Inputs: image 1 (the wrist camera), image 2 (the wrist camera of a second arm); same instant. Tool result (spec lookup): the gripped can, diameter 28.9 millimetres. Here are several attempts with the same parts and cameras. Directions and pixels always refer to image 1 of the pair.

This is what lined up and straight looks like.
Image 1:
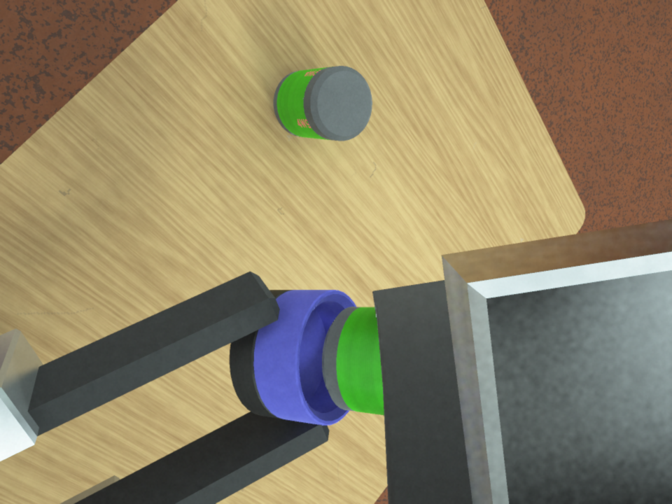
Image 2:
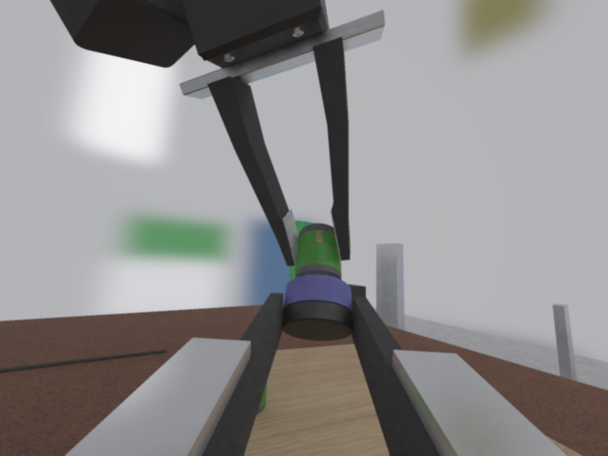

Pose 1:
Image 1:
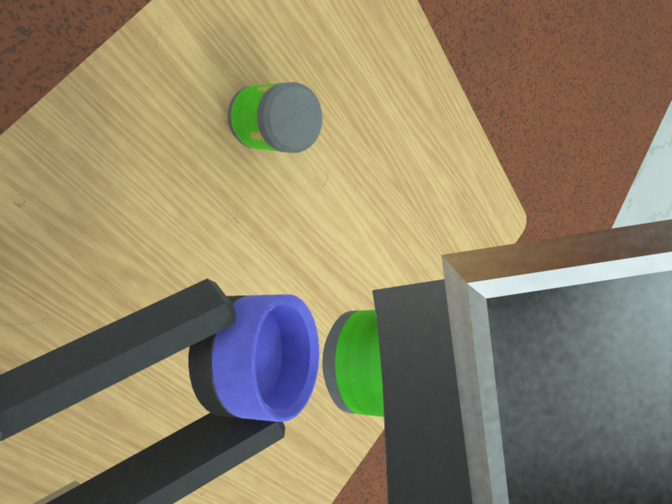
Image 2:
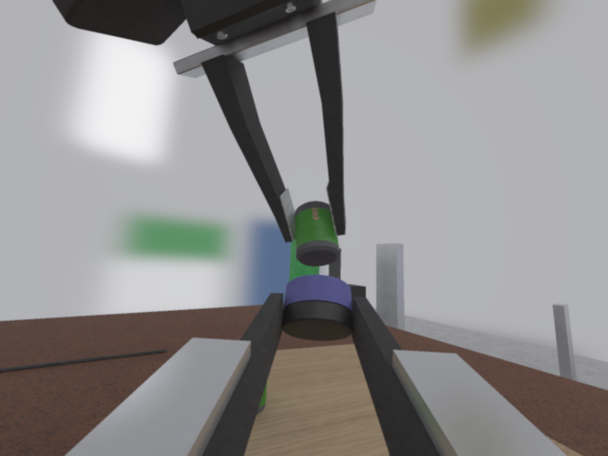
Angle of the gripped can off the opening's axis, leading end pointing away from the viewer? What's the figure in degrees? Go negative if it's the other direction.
9

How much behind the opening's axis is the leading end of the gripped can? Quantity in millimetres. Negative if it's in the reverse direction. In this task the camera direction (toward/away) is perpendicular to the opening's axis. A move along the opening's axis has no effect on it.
-1.2
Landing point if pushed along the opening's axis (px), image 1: [287, 358]

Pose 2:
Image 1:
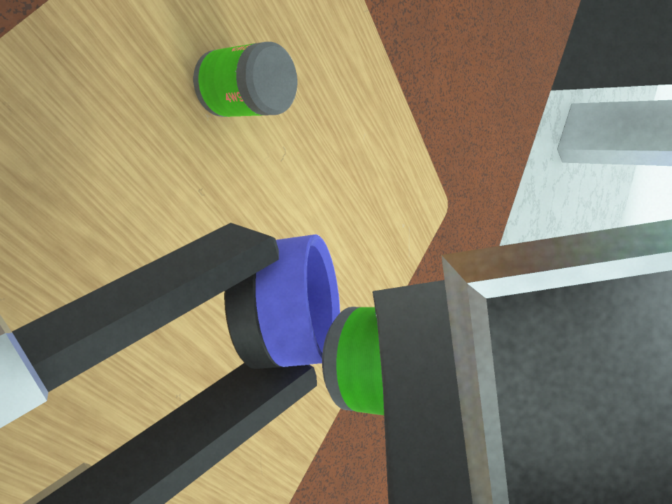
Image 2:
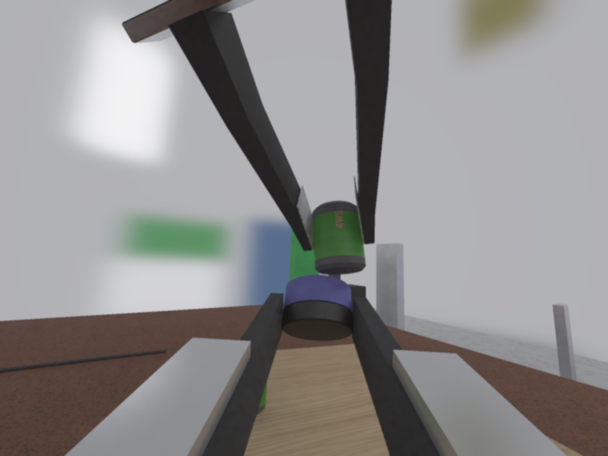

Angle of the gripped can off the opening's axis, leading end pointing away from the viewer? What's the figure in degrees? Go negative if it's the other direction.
18

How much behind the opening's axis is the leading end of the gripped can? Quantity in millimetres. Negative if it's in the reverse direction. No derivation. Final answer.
-4.1
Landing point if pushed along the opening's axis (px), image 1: [327, 358]
